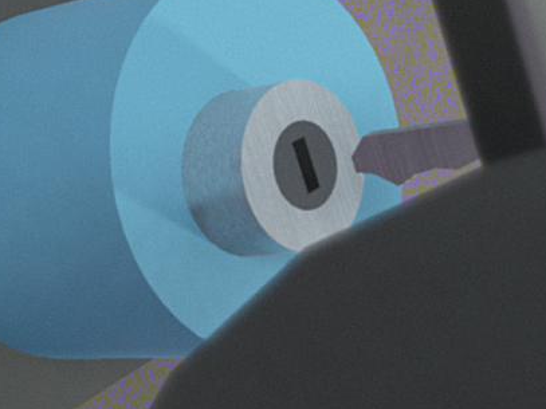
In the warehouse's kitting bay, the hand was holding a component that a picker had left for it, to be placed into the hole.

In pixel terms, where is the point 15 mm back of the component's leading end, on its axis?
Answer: (447, 151)
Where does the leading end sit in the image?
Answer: (358, 162)
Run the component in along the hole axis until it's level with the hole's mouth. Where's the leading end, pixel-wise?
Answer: (249, 175)
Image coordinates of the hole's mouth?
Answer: (305, 165)
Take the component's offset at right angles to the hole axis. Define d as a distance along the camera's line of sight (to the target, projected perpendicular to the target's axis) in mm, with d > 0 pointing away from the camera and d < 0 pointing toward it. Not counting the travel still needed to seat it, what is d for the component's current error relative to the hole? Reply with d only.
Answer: -11.3
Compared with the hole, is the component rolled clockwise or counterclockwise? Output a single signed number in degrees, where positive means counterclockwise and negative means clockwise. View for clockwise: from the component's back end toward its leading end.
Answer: 0
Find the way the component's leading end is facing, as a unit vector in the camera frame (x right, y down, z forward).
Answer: [-0.80, 0.14, 0.59]
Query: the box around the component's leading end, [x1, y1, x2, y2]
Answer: [351, 151, 365, 172]
